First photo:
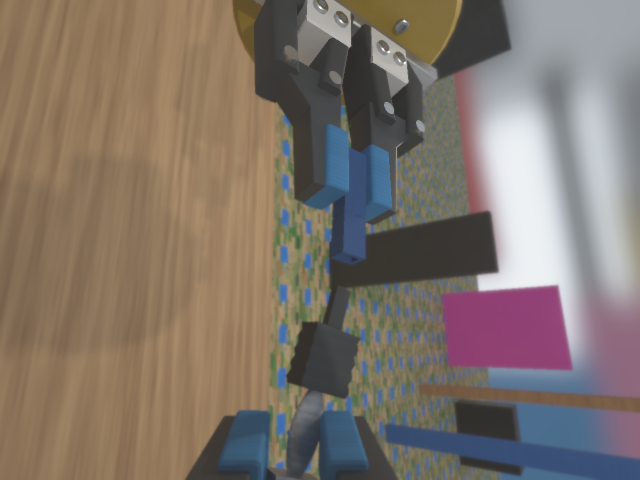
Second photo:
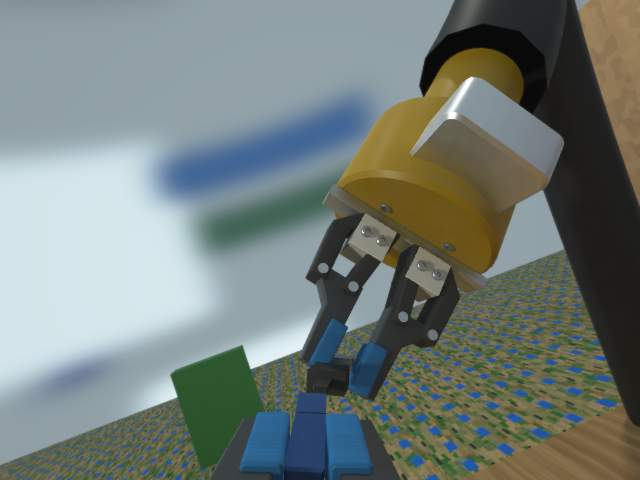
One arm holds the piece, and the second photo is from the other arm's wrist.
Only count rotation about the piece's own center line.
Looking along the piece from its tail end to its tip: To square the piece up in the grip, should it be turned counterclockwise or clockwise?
counterclockwise
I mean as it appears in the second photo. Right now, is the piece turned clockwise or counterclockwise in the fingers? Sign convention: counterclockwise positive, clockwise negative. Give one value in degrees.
28.6
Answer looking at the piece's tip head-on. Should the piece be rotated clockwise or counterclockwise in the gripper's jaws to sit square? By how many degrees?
clockwise, 28.6°
